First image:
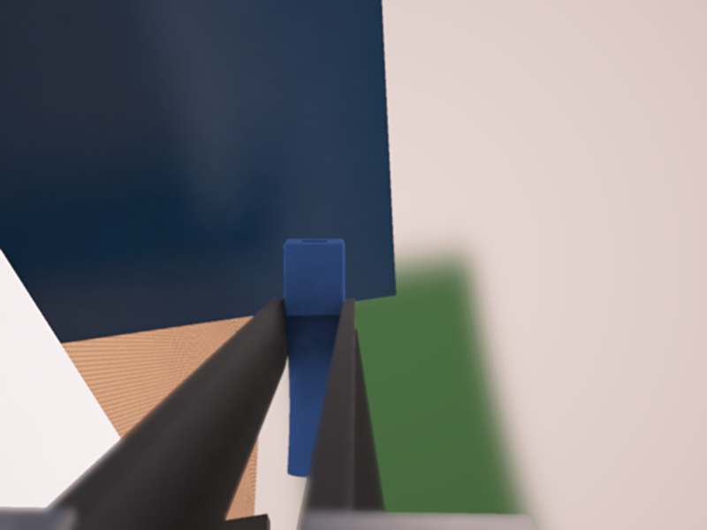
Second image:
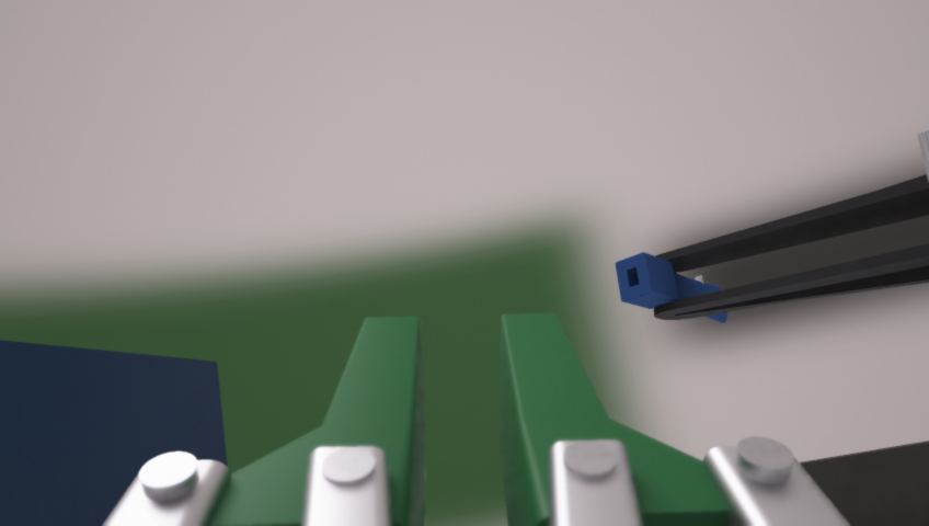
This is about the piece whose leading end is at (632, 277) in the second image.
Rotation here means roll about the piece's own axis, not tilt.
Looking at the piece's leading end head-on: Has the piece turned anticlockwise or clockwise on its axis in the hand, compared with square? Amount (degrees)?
anticlockwise, 4°
